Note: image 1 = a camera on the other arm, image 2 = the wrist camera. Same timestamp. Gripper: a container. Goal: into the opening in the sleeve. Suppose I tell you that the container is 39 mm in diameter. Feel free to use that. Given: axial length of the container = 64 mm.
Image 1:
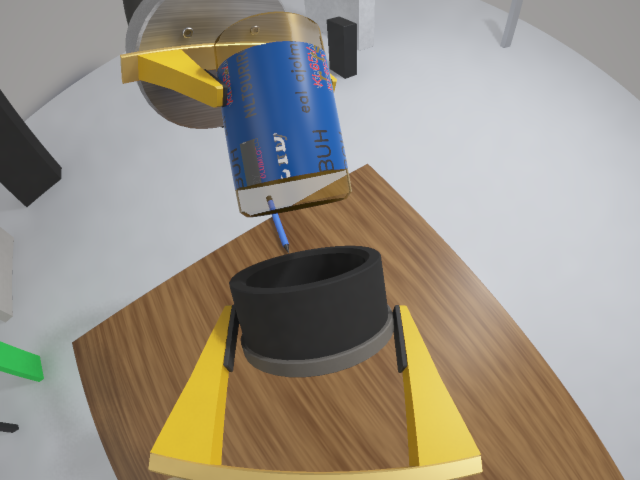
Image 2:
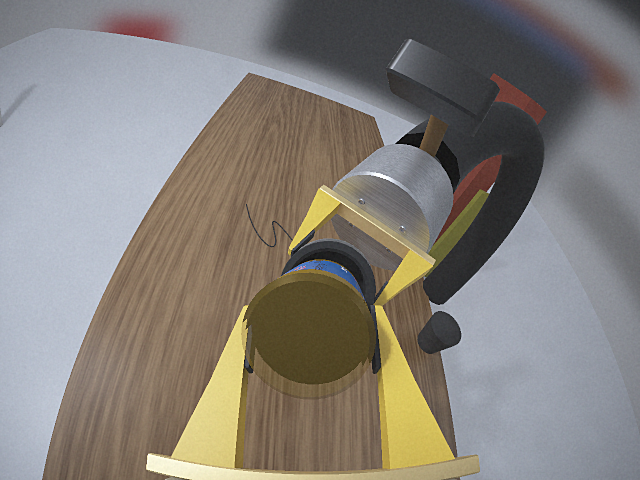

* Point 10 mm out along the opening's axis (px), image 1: [298, 236]
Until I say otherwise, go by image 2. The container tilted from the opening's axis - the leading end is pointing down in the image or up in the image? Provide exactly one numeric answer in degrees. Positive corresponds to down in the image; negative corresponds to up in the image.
0.0
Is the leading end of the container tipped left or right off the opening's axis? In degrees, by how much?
0.0°
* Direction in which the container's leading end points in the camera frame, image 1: [0.18, 0.97, 0.17]
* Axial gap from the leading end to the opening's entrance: 19.8 mm
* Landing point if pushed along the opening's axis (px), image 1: [307, 262]
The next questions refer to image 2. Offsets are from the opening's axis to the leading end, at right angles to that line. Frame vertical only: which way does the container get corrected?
Toward the top
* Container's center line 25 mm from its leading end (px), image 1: [283, 135]
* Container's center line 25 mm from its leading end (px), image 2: [316, 311]
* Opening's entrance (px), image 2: [327, 289]
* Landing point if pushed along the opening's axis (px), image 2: [322, 292]
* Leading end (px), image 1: [296, 207]
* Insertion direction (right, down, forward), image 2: [0.06, 0.00, 1.00]
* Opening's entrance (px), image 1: [303, 264]
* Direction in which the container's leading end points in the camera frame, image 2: [0.06, 0.00, 1.00]
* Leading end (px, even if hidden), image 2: [320, 299]
